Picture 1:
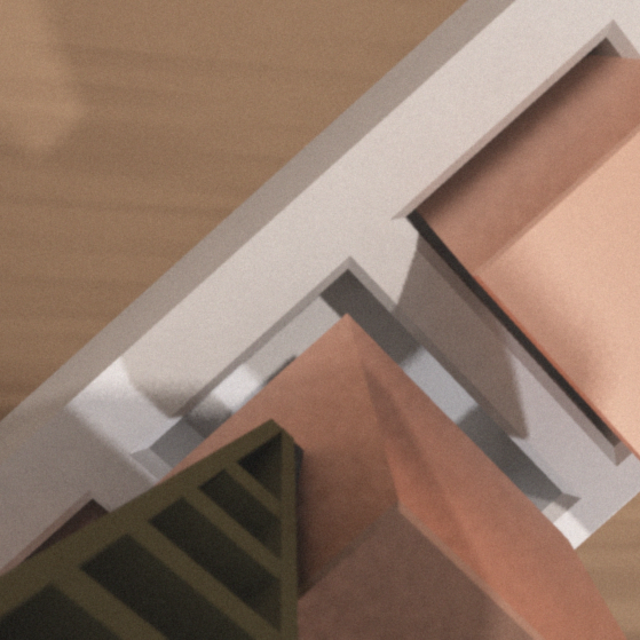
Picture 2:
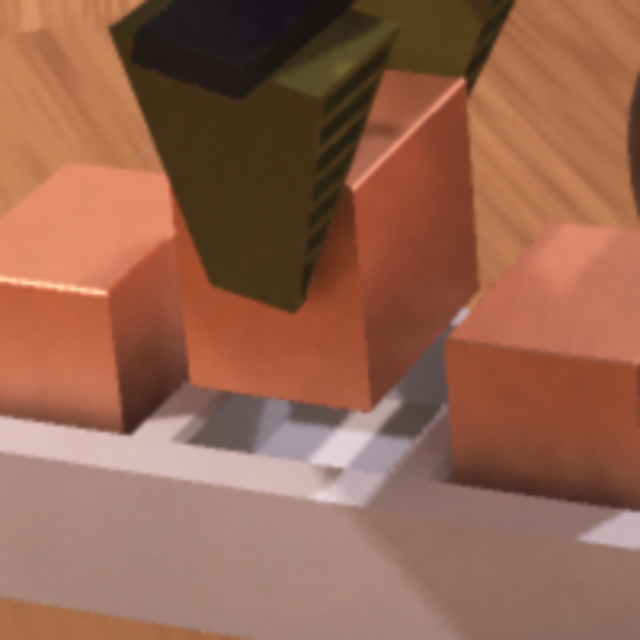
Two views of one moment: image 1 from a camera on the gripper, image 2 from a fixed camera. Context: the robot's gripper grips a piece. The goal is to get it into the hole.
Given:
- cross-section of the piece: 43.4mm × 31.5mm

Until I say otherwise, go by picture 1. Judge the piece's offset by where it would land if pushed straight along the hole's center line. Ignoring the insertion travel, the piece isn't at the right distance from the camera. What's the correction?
Move it farther from the camera.

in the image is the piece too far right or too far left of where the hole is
too far left

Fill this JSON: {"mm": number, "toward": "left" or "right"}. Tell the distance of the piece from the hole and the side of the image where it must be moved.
{"mm": 1.0, "toward": "right"}

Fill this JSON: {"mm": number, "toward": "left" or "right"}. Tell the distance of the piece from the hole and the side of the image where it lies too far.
{"mm": 1.0, "toward": "left"}
